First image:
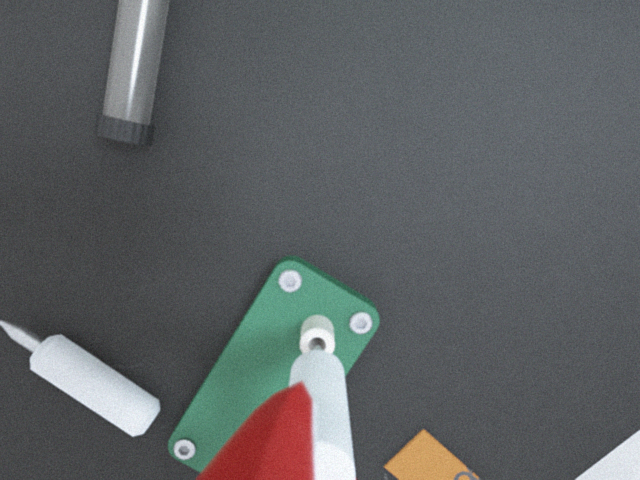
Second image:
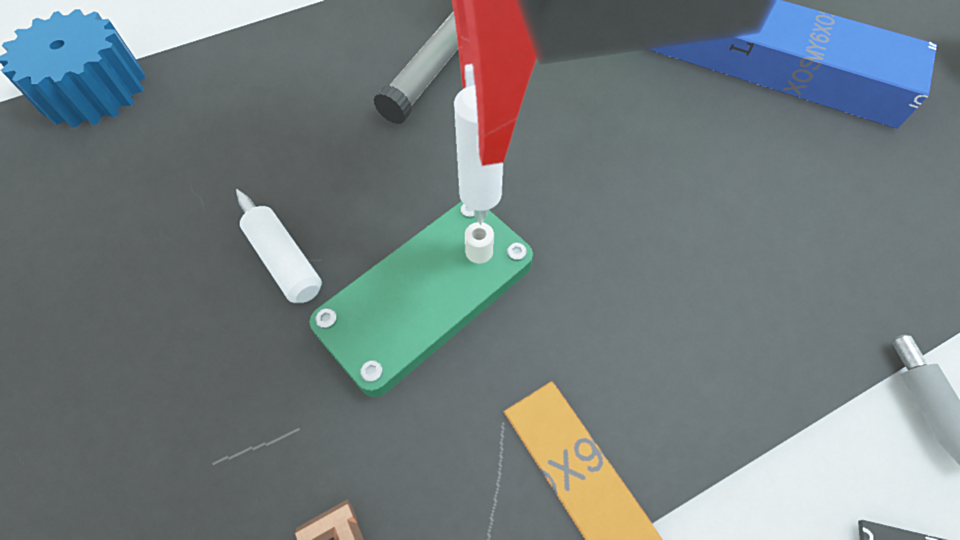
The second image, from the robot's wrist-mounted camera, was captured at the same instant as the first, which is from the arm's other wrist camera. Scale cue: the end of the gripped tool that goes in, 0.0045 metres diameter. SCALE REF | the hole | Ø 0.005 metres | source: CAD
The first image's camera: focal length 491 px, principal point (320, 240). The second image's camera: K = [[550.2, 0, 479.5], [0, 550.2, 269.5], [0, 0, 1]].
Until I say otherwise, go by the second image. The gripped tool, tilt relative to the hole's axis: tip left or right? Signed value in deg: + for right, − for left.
0
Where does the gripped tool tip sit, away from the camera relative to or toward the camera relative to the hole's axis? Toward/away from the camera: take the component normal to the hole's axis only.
Away
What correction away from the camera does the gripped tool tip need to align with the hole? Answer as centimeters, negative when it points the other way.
-0.1
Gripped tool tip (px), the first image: (317, 346)
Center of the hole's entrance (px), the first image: (317, 345)
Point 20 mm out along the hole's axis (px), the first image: (316, 379)
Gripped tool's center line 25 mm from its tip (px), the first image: (317, 393)
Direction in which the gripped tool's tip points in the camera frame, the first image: [0.00, -0.18, 0.98]
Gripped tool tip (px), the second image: (480, 224)
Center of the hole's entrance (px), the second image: (479, 233)
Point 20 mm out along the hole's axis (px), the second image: (478, 197)
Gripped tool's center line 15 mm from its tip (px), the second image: (480, 196)
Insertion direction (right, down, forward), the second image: [0.00, 0.48, 0.88]
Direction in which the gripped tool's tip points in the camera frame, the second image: [0.00, 0.48, 0.88]
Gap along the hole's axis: 0.4 cm
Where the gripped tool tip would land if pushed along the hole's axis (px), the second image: (480, 230)
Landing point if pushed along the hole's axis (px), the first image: (317, 340)
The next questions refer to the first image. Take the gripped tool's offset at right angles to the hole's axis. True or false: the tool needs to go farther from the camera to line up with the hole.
True
